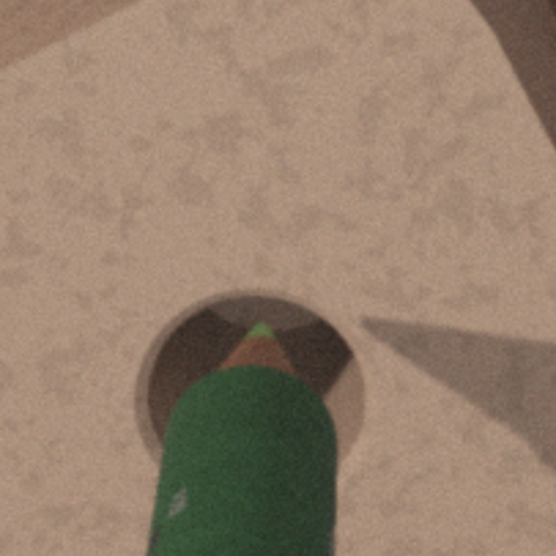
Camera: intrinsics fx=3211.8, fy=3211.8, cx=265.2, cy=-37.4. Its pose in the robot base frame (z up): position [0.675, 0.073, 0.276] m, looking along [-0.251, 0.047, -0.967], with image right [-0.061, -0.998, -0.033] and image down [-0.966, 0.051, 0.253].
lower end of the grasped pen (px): [261, 330]
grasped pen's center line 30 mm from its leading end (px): [243, 528]
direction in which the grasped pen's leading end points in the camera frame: [0.03, -0.25, 0.97]
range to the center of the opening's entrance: 21.8 cm
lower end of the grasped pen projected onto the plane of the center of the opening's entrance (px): [266, 285]

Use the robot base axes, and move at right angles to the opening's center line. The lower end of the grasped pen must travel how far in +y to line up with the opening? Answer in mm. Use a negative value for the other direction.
+1

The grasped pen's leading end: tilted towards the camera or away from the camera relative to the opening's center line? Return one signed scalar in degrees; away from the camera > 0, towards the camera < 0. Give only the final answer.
0

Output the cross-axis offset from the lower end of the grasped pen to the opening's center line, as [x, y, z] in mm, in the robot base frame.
[-8.4, 1.2, 0.0]

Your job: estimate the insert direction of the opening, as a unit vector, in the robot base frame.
[0.00, 0.00, -1.00]

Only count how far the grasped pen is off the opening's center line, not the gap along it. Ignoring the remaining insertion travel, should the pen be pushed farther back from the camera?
Yes.

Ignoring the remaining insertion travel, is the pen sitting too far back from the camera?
No.

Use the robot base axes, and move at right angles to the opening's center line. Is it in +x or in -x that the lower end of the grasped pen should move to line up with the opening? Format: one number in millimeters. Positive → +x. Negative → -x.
-8

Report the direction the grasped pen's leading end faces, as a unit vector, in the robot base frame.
[0.00, 0.00, -1.00]
